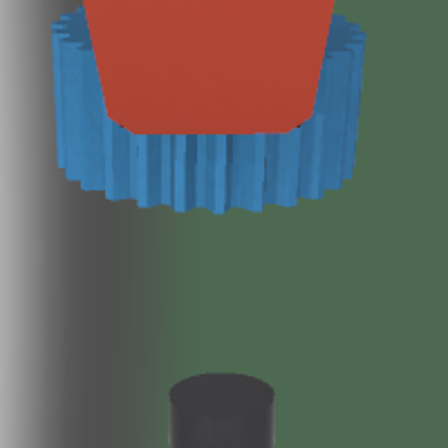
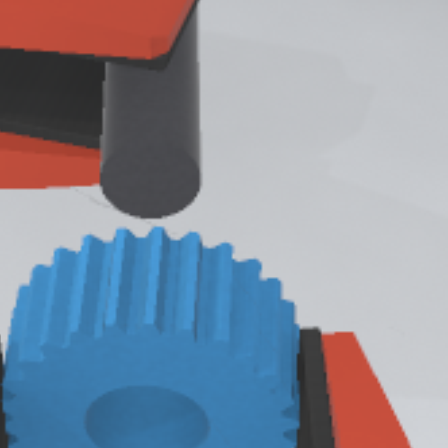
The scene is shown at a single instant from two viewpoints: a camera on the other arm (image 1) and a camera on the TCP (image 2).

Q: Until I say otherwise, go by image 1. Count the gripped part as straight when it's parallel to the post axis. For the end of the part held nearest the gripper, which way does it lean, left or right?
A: right
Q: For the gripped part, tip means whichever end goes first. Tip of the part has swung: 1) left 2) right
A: 1
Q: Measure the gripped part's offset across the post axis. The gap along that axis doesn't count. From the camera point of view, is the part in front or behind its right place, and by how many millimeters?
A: Behind, 1 mm
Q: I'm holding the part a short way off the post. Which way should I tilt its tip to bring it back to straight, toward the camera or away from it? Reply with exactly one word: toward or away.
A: toward
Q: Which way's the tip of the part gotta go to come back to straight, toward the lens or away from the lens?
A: Toward
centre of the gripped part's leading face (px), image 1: (206, 160)
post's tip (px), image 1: (221, 394)
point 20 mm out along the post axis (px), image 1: (221, 183)
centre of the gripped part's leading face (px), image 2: (155, 330)
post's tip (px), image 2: (150, 180)
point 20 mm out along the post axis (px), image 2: (148, 326)
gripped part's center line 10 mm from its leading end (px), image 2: (147, 418)
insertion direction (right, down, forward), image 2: [0.01, -0.75, 0.66]
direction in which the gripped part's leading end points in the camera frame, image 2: [0.07, -0.77, 0.64]
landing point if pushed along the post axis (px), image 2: (157, 170)
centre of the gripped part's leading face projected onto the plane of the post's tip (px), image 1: (207, 391)
